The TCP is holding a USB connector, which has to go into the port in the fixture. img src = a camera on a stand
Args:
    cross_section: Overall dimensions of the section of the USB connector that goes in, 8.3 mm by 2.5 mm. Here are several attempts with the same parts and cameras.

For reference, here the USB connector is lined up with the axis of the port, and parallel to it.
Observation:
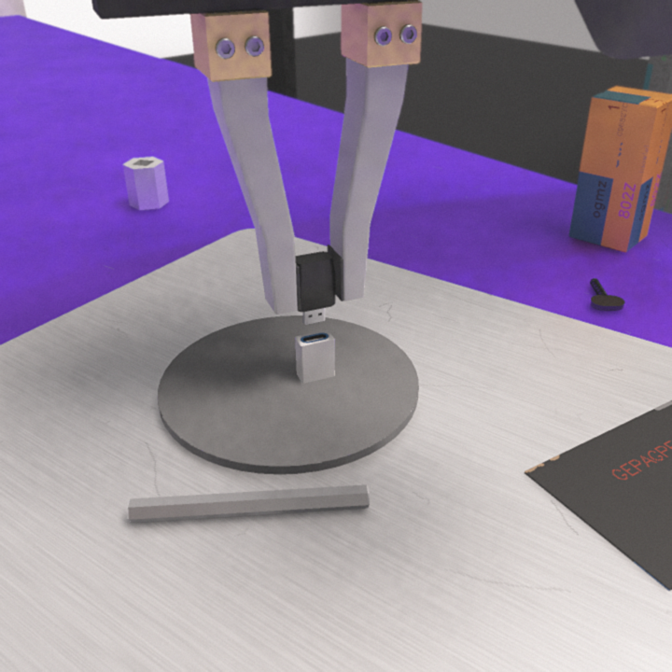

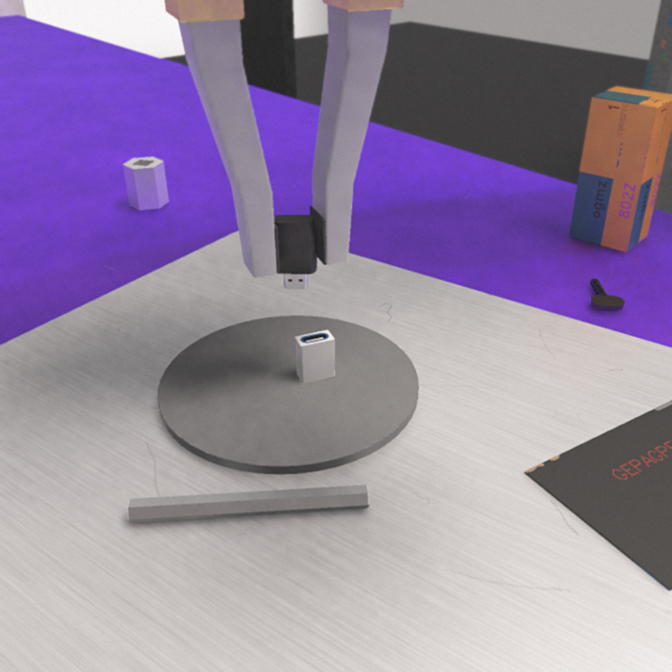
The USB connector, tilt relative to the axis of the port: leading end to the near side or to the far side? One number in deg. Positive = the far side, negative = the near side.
0

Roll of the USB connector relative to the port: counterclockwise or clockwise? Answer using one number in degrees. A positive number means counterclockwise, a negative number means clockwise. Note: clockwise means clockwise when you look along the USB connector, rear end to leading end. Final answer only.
-24

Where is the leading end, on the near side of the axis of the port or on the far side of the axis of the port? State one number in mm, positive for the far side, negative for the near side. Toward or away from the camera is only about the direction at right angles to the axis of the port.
-2.8

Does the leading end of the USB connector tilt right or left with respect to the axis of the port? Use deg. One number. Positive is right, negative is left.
0

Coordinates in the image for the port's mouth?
x=314, y=337

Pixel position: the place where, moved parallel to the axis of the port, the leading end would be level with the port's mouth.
x=298, y=342

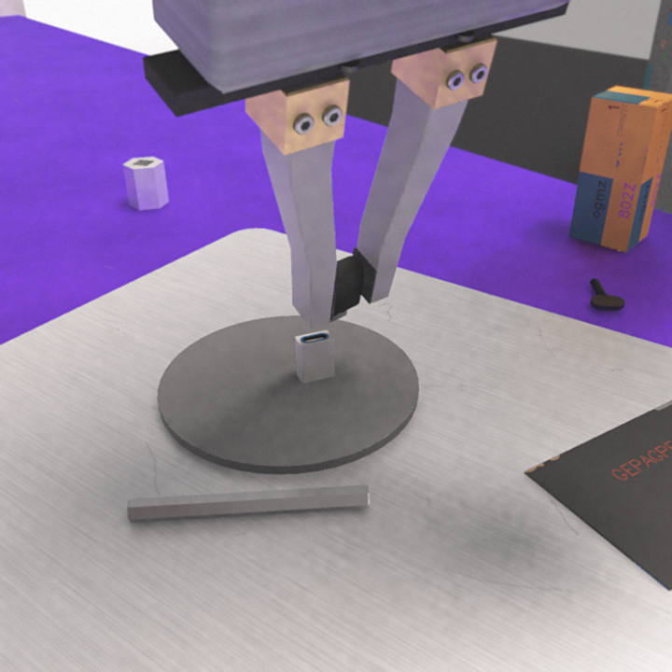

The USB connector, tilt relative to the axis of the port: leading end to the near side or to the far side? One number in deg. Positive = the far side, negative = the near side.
19

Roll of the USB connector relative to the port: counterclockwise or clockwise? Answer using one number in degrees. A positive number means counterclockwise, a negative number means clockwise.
14

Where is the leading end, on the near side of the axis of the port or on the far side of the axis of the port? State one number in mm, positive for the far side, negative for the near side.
1.9

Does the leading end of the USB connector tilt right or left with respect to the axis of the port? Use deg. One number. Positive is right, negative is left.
-5

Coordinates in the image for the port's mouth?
x=314, y=337

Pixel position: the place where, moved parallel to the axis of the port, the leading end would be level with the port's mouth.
x=336, y=334
